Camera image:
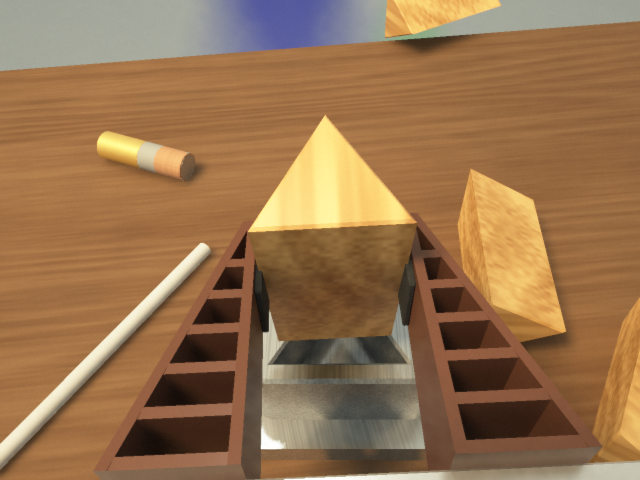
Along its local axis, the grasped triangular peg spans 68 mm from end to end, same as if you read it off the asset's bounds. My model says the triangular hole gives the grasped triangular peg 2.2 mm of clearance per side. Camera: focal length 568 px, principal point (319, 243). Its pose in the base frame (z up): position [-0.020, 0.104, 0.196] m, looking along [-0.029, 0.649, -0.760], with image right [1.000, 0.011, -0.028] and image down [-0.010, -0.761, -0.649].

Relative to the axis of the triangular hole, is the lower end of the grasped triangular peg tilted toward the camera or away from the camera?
away
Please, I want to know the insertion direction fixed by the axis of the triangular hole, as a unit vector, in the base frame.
[0.00, 0.00, -1.00]
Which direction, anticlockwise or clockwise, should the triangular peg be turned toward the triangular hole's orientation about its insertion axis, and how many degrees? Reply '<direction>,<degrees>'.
clockwise,3
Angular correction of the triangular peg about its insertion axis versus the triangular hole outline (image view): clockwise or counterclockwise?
clockwise
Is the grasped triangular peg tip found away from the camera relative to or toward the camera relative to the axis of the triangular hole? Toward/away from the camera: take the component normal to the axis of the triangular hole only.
away
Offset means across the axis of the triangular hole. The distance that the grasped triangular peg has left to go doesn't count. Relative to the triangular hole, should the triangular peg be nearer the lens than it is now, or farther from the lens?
Nearer
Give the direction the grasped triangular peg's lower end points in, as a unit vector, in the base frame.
[0.00, 0.20, -0.98]
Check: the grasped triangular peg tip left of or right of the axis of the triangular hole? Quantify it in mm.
left, 2 mm
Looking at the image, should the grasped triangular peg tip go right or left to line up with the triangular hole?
right
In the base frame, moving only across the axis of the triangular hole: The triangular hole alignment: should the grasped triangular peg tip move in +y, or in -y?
-y
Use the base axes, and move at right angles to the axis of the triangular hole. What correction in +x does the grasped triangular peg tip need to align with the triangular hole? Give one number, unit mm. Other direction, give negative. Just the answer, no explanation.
2
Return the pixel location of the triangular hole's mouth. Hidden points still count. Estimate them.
(339, 328)
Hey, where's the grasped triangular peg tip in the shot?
(333, 308)
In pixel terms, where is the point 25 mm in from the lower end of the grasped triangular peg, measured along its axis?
(332, 274)
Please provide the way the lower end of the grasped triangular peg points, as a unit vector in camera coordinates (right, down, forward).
[0.03, 0.48, 0.87]
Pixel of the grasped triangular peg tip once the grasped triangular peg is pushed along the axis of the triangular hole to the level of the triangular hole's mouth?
(333, 323)
